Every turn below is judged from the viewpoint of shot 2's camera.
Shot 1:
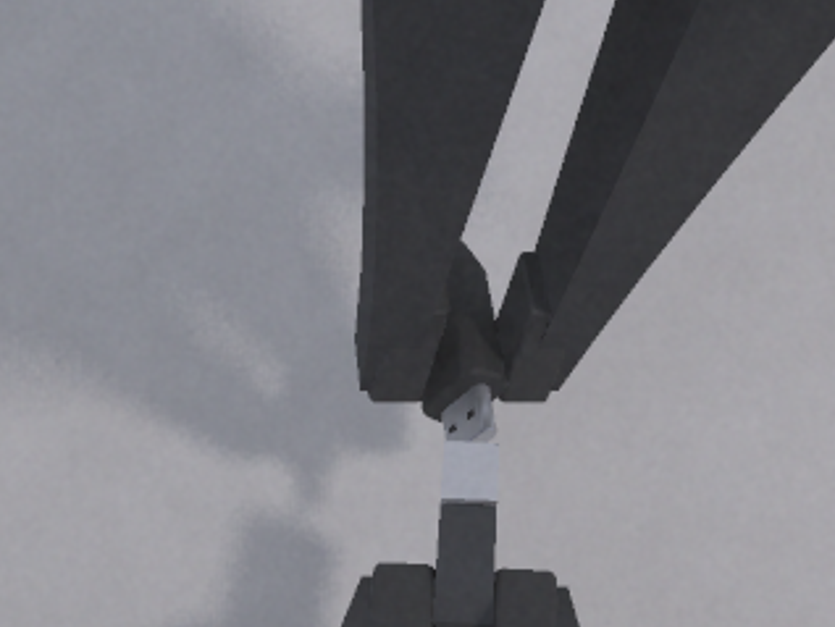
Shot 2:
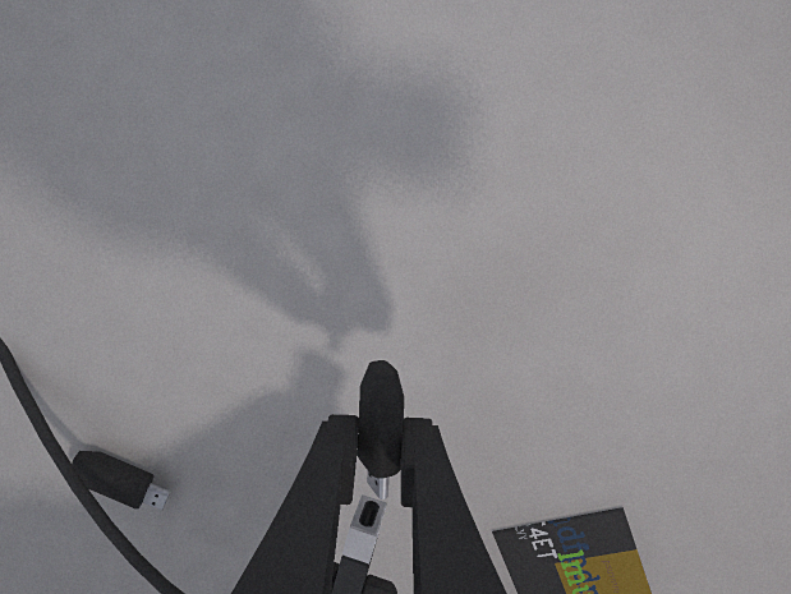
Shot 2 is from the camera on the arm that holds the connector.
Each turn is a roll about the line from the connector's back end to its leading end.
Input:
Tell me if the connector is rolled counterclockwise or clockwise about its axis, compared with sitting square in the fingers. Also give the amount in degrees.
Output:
counterclockwise, 28°
